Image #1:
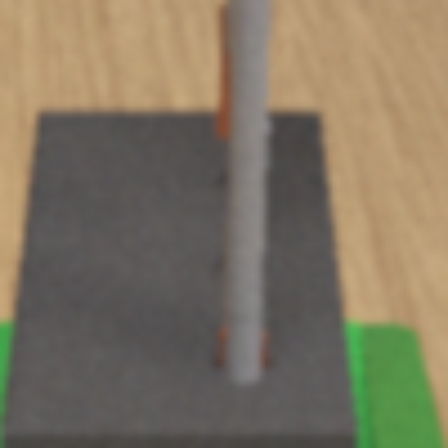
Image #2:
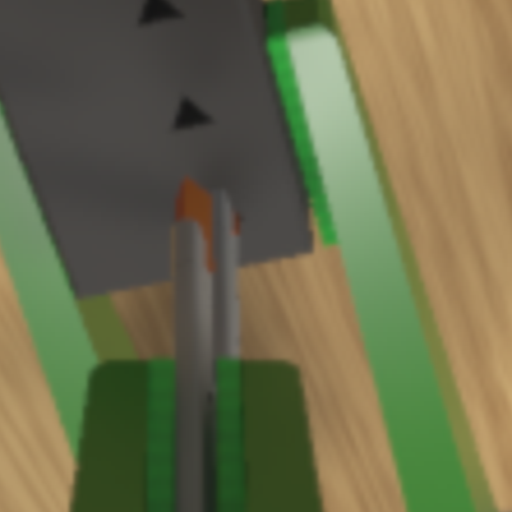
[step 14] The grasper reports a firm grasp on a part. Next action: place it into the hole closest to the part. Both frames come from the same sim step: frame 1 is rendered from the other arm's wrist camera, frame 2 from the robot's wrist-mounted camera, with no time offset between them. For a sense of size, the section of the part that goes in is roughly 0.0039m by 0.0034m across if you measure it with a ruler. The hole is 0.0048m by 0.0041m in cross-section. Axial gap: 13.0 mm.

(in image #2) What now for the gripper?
It's lined up and straight, so guide it straight in.
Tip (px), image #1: [240, 131]
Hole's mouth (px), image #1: [237, 260]
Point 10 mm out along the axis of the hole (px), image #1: [240, 162]
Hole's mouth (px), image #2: [189, 116]
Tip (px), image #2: [190, 190]
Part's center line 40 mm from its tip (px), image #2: [195, 474]
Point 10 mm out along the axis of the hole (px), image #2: [190, 173]
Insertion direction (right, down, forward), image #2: [-0.02, -0.71, 0.70]
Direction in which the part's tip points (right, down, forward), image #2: [-0.03, -0.71, 0.70]
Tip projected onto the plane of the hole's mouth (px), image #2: [189, 115]
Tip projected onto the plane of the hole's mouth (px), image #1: [237, 259]
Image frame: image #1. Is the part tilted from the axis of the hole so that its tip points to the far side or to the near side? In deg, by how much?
Unclear from this view: somewhere between 20° to the near side and 9° to the far side. I'd look again from closer, or from another side.
